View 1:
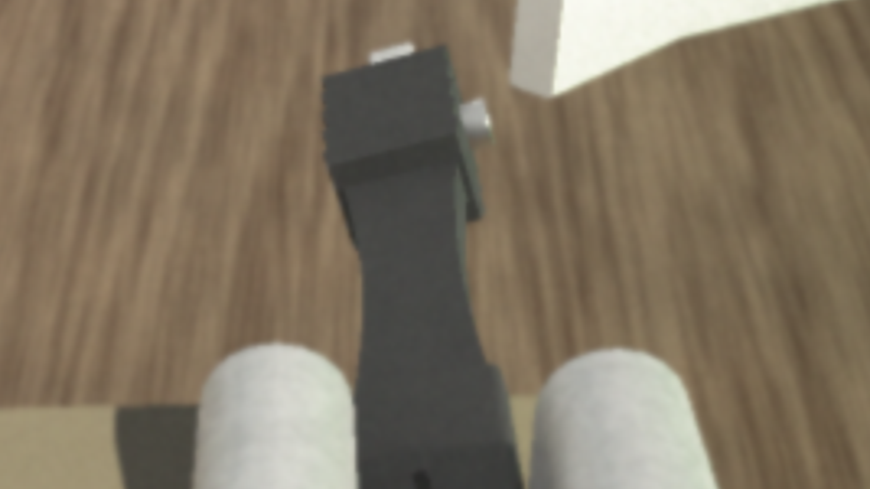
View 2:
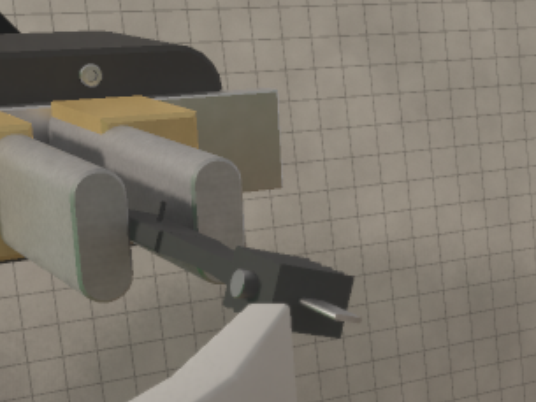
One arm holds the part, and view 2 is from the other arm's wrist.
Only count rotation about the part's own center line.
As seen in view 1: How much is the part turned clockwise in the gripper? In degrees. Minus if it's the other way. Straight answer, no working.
-17
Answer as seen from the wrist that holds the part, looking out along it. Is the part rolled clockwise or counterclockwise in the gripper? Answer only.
Counterclockwise
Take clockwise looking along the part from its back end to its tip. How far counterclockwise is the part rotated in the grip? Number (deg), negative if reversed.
17
